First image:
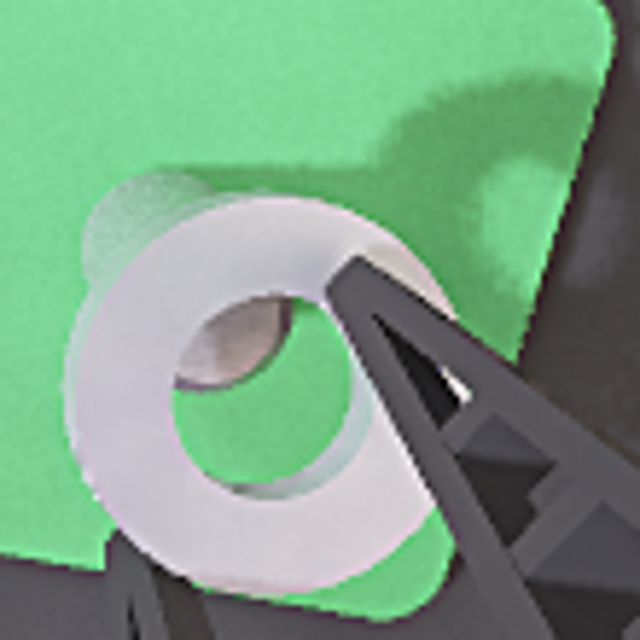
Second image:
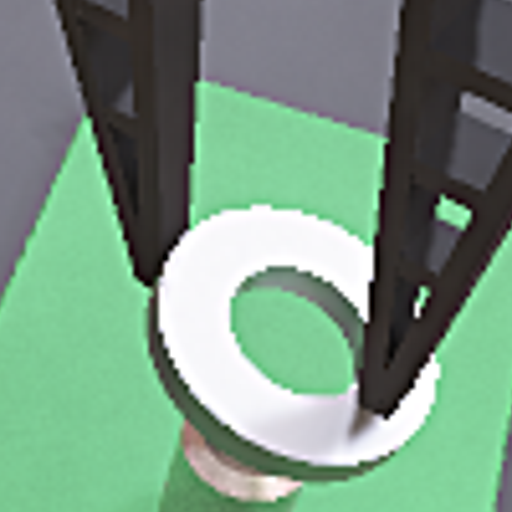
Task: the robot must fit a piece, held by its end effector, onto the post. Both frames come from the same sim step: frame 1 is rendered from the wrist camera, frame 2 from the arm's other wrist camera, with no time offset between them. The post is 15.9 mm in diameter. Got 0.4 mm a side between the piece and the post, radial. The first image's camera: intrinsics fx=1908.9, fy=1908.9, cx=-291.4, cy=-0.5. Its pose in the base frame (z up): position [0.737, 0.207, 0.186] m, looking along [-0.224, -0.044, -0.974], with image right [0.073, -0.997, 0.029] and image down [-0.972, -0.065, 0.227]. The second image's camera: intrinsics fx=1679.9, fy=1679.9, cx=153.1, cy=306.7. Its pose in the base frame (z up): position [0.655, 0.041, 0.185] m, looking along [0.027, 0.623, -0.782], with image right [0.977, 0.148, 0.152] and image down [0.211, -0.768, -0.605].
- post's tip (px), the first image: (214, 321)
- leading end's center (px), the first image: (254, 384)
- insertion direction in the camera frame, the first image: [-0.03, -0.23, 0.97]
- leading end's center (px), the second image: (284, 352)
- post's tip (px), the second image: (251, 431)
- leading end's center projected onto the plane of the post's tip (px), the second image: (257, 426)
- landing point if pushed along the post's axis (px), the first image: (204, 315)
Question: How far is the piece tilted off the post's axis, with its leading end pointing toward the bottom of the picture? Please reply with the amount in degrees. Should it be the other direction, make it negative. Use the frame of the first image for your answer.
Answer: +11
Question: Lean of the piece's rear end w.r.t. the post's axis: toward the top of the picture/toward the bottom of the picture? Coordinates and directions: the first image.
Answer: up
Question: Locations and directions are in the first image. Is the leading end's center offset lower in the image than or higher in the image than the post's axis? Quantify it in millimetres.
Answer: higher, 0.6 mm
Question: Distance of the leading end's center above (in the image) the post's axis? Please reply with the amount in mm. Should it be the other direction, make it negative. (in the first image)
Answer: +0.6
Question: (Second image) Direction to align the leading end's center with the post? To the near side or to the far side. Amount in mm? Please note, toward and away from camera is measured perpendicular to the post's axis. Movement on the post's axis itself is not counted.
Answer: near side, 1.0 mm
